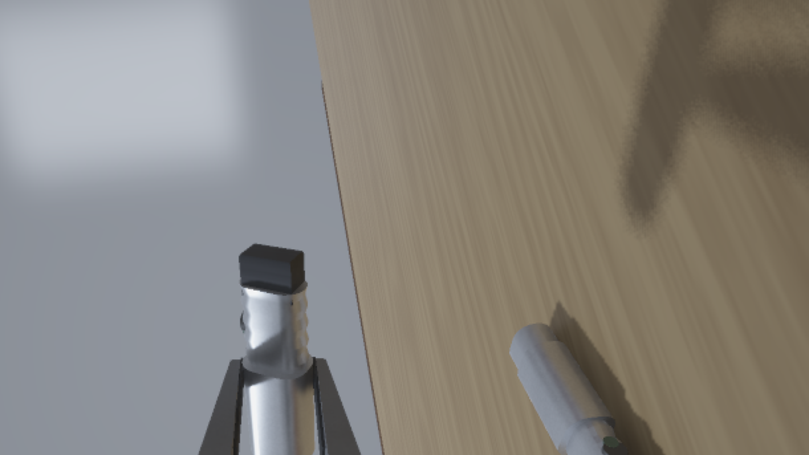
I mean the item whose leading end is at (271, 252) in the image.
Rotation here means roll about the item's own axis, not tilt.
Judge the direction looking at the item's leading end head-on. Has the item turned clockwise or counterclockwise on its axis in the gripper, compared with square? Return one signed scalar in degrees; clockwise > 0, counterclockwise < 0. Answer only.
28
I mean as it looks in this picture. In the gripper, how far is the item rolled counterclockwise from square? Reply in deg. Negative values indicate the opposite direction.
-28
